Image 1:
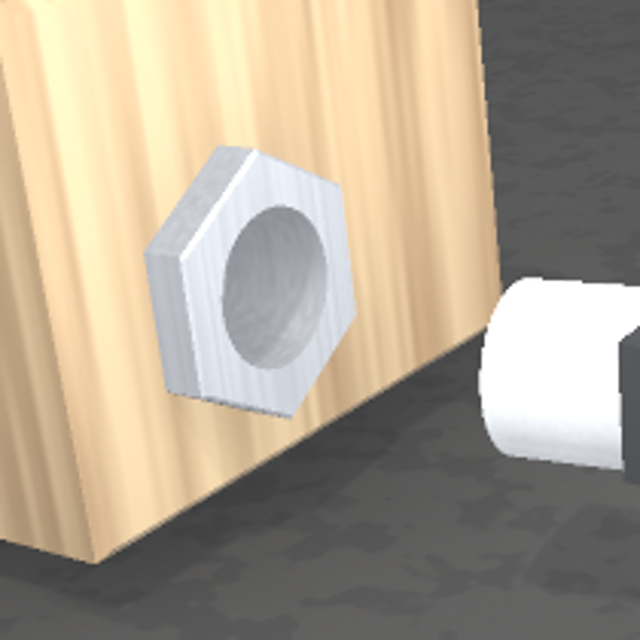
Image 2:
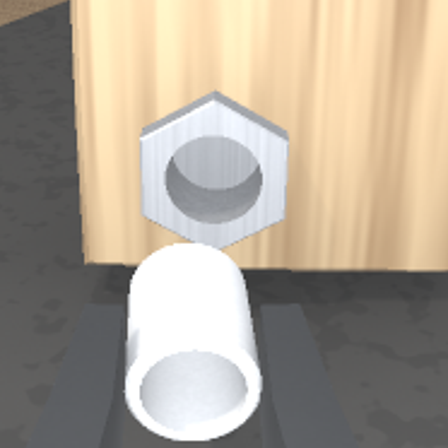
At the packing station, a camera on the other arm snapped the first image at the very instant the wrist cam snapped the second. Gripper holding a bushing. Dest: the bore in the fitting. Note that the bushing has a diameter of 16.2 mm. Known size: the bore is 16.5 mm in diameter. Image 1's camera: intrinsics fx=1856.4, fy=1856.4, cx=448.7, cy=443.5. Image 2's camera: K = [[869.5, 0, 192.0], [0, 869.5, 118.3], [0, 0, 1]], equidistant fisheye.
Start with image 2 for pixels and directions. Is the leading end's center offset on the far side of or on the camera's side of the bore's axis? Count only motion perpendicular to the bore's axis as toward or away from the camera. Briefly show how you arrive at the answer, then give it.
Image 2: leading end at (187, 294), bore at (213, 180)
Image 1: leading end at (522, 367), bore at (276, 288)
Let g be the gap along the axis, d the offset away from image 2's camera, and s the offset to the right in image 2
s ≈ -2.1 mm
In image 2 it looks 16.1 mm out along the axis: 0.43 g + 0.91 d + 0.02 s = 16.1
In image 1 it looks 23.1 mm out along the axis: 0.77 g + 0.2 d + 0.6 s = 23.1
Solving: g = 30.8 mm, d = 3.2 mm
So: far side
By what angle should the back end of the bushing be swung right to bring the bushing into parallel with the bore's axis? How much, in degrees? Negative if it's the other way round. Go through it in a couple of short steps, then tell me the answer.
Leading end at (187, 294)
20 mm back along its center line: (193, 381)
If it were straight, that would be at (176, 383)
The difference has a component of 15.9 px right
At about 8.39 px/mm, that's 15.9 / 8.39 = 1.9 mm
Its back end leans asin(1.9 / 20) = 5° that way, so its leading end points left
So: -5
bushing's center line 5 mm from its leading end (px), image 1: (572, 372)
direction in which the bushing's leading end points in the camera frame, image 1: [-0.87, -0.11, 0.48]
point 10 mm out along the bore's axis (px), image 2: (211, 207)
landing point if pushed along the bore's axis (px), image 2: (199, 197)
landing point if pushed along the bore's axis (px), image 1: (265, 326)
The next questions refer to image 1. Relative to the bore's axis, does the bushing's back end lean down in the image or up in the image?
up
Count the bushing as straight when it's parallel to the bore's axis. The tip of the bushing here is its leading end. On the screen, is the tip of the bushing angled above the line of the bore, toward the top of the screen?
No
